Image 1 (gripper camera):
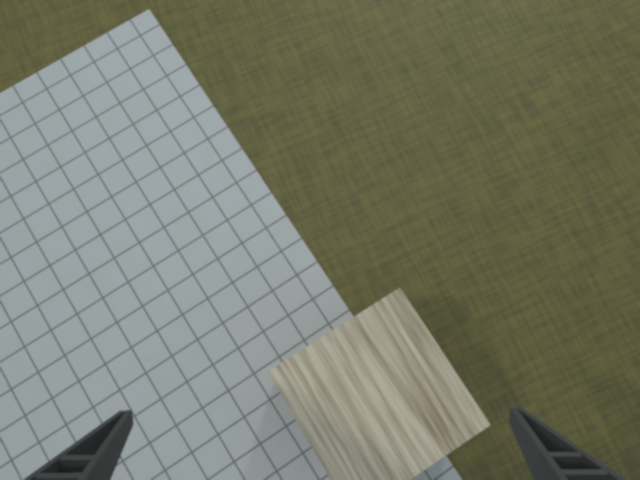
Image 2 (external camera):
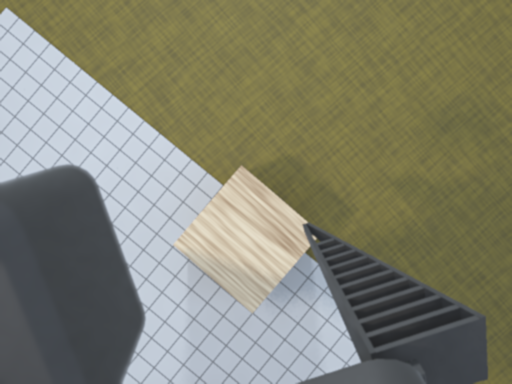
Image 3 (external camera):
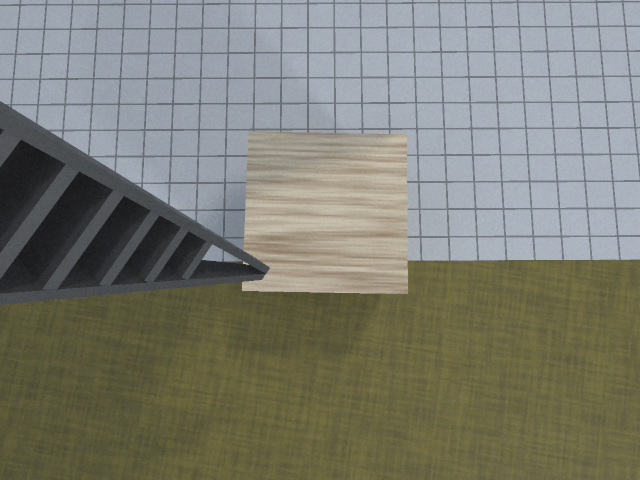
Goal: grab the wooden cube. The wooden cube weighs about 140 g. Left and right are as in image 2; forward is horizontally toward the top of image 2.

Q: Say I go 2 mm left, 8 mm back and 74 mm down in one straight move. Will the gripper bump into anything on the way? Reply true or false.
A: true
